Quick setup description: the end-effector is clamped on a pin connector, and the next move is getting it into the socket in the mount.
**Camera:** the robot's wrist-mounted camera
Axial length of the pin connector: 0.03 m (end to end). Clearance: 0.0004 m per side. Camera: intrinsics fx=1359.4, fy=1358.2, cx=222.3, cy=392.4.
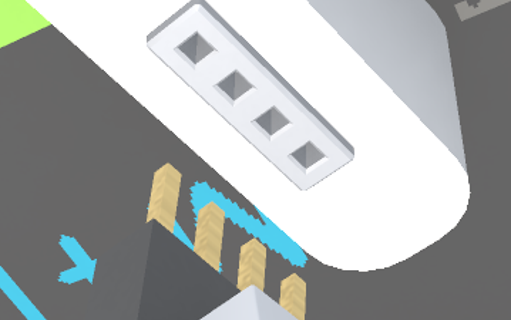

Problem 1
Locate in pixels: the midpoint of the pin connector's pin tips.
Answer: [232, 229]
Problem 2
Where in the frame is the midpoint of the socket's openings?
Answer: [253, 106]
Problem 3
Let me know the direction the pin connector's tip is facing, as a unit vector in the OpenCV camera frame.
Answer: [0.07, -0.73, 0.68]
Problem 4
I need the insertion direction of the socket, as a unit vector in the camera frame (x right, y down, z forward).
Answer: [0.03, -0.74, 0.67]
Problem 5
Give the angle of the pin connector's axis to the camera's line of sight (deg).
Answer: 40
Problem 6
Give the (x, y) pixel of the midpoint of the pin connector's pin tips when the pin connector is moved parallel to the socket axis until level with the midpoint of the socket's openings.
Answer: [236, 117]
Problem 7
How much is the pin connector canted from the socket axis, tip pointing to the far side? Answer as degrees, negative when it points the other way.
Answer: 0
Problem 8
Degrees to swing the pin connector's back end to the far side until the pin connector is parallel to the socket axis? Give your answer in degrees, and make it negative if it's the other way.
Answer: 0
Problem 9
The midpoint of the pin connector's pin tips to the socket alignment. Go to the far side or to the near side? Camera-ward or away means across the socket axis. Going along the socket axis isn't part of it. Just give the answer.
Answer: near side
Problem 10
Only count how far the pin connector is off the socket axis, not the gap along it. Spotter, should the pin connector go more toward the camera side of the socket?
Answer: Yes
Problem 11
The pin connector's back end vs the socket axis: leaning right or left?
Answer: left
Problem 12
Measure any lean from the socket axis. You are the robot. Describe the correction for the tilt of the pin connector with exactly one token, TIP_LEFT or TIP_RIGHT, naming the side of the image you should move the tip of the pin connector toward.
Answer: TIP_LEFT
